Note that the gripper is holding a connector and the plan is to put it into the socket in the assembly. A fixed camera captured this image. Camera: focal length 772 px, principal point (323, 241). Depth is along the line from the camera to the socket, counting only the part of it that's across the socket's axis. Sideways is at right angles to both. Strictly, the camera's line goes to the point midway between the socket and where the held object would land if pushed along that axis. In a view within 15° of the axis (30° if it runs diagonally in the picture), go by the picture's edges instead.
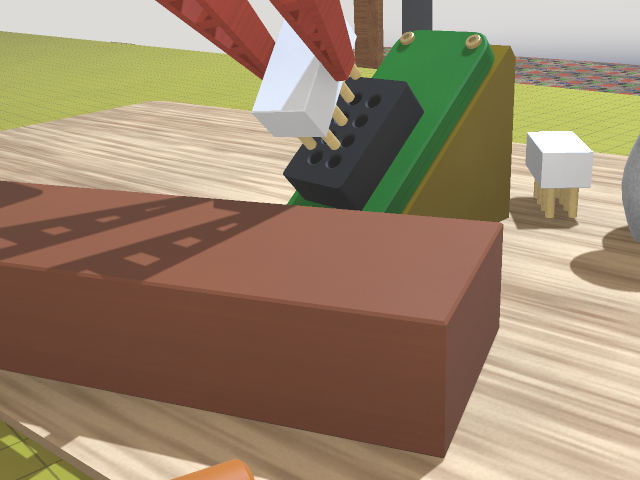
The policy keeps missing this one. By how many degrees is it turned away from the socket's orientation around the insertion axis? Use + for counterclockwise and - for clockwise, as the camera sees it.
14°
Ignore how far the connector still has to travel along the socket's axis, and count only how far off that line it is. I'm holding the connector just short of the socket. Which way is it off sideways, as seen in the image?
Right.
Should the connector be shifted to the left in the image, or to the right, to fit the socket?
It should be shifted to the left.
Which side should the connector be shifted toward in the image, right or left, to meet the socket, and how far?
Left, 1 mm
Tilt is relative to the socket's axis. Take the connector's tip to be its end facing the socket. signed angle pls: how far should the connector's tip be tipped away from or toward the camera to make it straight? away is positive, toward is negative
-10°
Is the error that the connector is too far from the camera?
No
